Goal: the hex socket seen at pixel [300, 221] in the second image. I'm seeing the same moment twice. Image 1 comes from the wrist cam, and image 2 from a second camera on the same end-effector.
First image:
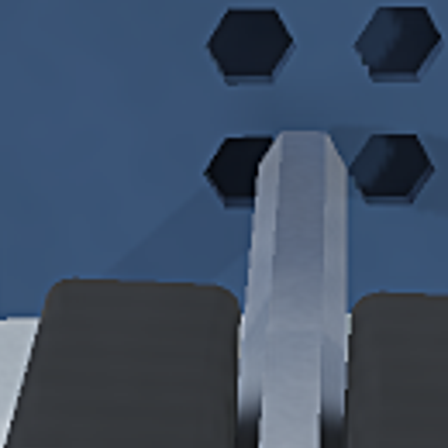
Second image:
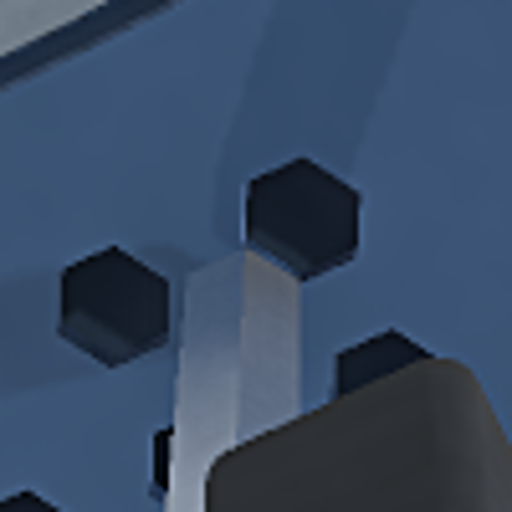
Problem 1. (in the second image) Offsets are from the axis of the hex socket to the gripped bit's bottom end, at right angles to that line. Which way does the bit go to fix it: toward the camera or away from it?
Toward the camera, 4 mm.
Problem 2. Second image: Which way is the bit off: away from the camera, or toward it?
away
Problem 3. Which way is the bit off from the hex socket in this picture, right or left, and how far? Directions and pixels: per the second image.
Left, 1 mm
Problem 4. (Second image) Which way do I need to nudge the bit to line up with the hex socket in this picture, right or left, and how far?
Right, 1 mm
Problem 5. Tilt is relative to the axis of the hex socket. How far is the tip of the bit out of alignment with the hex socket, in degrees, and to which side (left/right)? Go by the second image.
7 degrees, left
